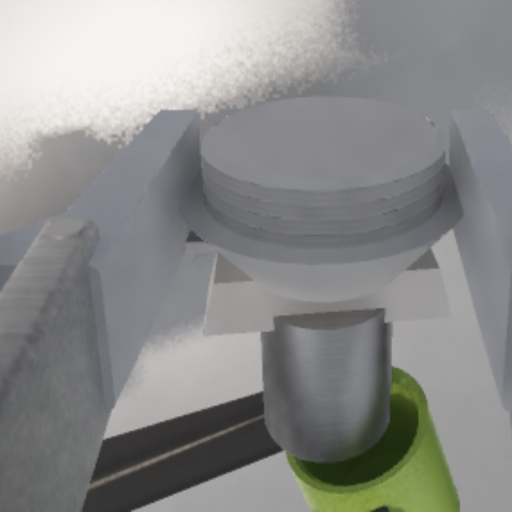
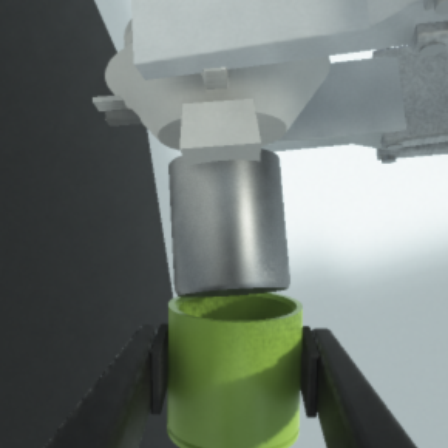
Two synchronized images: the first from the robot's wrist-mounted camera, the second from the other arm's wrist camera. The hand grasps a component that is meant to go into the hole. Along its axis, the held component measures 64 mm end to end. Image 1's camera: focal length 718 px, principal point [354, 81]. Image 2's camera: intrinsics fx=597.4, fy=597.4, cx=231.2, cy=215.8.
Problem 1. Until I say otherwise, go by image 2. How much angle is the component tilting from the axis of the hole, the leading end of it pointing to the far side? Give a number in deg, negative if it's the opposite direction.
-16.8

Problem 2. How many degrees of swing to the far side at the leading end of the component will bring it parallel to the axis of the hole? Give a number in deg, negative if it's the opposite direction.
16.8

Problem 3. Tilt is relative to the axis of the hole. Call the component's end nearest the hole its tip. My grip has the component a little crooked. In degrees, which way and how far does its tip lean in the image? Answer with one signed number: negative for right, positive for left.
-4.9°

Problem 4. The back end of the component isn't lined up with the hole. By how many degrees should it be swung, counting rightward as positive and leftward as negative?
+4.9°

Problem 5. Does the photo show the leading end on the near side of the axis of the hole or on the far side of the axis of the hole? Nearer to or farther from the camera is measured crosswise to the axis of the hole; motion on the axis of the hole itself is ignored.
Near side

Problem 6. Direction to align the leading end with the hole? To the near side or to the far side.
Far side
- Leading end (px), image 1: [327, 415]
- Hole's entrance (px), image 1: [355, 422]
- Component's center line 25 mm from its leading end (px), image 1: [326, 312]
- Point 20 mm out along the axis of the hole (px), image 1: [328, 353]
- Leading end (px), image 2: [233, 292]
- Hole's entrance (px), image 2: [235, 303]
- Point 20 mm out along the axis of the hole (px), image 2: [237, 219]
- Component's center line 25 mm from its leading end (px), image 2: [225, 186]
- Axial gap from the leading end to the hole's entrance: 0.0039 m
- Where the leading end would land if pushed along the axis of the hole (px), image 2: [232, 309]
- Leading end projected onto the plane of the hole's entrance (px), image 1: [332, 427]

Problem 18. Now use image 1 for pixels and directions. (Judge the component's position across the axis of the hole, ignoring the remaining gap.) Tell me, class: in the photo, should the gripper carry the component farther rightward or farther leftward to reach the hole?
It should carry it farther rightward.

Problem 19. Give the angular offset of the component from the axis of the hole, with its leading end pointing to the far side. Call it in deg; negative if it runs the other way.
-2.1
